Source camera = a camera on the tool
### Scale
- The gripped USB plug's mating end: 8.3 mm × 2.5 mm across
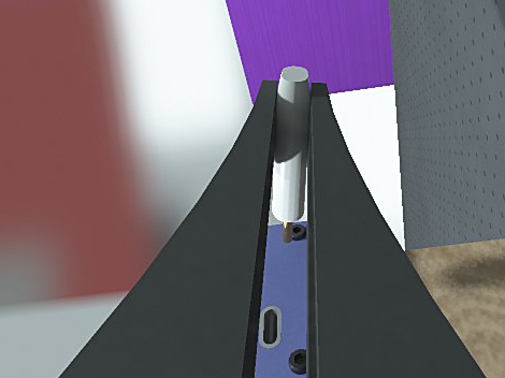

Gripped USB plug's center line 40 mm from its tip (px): (294, 85)
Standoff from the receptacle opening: 7.6 mm
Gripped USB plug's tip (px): (287, 231)
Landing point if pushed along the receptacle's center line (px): (292, 254)

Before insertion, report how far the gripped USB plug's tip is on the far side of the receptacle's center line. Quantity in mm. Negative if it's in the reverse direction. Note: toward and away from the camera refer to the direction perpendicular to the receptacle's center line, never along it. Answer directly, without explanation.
18.8

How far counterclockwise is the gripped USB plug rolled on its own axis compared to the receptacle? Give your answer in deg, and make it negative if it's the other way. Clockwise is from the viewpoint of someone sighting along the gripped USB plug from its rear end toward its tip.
-2

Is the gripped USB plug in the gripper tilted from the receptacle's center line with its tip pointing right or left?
Left
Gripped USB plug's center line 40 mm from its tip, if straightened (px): (256, 89)
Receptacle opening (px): (270, 326)
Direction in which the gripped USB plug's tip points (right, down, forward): [-0.03, 0.92, 0.40]
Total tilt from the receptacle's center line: 12°
